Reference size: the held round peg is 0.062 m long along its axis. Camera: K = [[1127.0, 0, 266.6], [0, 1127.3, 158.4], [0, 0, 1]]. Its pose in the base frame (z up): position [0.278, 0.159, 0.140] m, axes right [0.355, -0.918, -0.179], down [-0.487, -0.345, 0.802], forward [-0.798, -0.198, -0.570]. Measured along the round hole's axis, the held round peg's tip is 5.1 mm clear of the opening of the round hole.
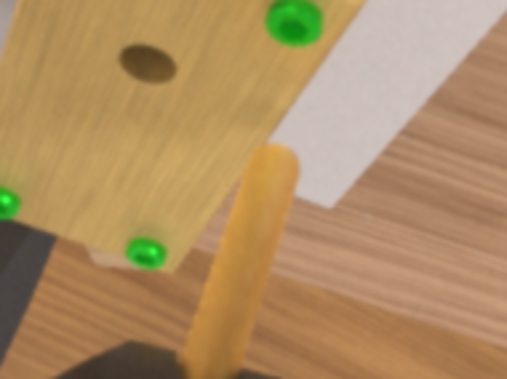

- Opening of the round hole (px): [147, 64]
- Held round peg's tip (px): [280, 148]
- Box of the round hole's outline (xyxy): [118, 44, 176, 83]
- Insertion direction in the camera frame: [0.18, -0.80, 0.57]
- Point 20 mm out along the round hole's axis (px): [101, 211]
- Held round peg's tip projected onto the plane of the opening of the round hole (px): [288, 113]
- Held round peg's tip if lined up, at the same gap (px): [136, 99]

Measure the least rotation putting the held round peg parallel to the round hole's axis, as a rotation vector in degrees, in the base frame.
[5, 2, 0]

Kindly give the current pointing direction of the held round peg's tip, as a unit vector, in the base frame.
[0.03, -0.08, -1.00]

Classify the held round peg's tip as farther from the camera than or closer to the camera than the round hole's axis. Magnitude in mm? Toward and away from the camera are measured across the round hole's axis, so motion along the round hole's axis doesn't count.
2 mm farther

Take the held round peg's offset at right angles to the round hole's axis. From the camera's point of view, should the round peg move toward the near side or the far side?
Toward the near side.

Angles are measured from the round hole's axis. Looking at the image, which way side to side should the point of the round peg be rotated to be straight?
Left

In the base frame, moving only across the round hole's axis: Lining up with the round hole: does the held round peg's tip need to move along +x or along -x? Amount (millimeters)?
1 mm -x

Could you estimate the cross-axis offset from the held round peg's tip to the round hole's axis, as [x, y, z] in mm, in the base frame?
[-0.9, 16.9, 0.0]

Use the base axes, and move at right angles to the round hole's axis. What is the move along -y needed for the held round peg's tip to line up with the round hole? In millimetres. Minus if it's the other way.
-17
